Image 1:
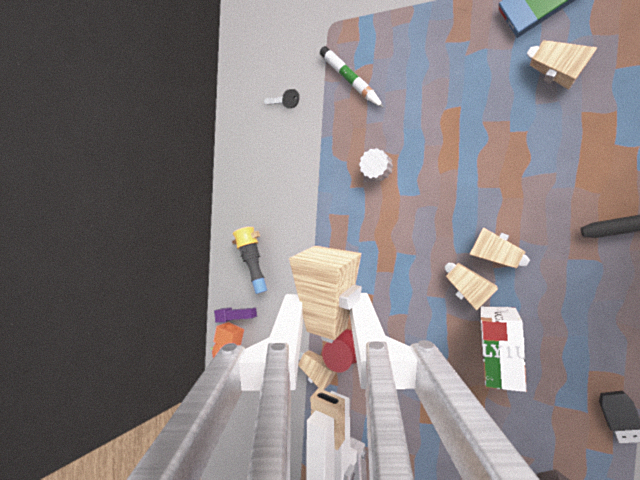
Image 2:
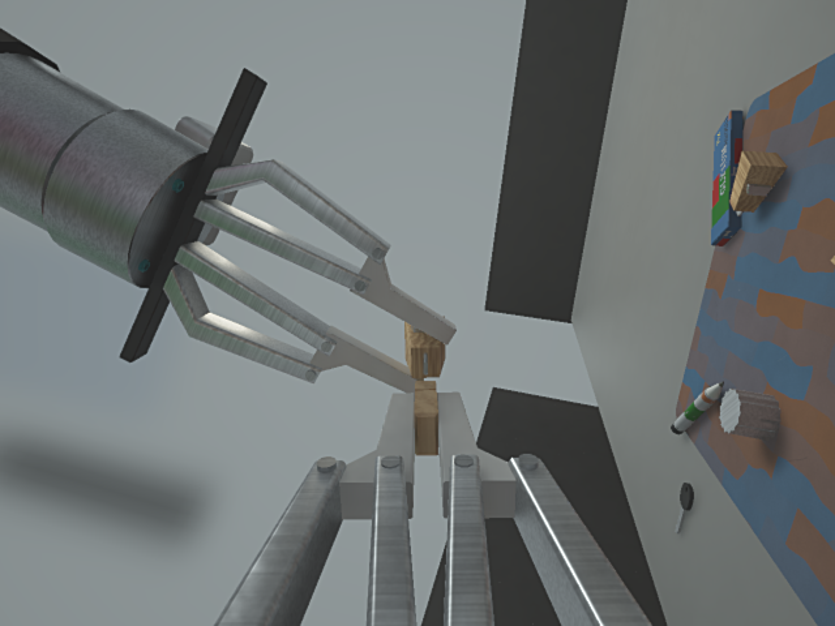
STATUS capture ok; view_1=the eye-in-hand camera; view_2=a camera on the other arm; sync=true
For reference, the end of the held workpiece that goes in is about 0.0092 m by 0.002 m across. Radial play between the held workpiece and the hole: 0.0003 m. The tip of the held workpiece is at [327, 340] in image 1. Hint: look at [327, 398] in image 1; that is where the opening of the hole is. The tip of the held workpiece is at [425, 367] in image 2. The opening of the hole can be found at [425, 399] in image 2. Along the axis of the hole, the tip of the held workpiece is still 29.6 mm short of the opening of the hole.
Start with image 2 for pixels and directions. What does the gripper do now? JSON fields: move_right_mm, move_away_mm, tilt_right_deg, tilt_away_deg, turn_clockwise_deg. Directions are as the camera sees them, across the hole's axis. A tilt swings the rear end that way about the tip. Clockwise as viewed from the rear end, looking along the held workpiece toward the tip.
{"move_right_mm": -0.1, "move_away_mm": -0.1, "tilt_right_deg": 0, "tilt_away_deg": 0, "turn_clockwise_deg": 0}

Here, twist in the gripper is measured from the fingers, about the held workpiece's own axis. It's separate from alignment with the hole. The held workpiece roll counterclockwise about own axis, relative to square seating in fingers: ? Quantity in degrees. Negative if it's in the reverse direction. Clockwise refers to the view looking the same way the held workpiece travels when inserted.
-31
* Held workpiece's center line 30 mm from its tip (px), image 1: [326, 276]
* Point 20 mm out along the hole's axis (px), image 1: [327, 360]
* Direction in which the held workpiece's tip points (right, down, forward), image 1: [0.02, 0.96, 0.28]
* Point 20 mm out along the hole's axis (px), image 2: [425, 377]
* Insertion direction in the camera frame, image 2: [-0.01, 0.26, -0.97]
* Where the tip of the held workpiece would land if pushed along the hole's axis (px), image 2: [426, 400]
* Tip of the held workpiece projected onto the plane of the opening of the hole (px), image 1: [327, 397]
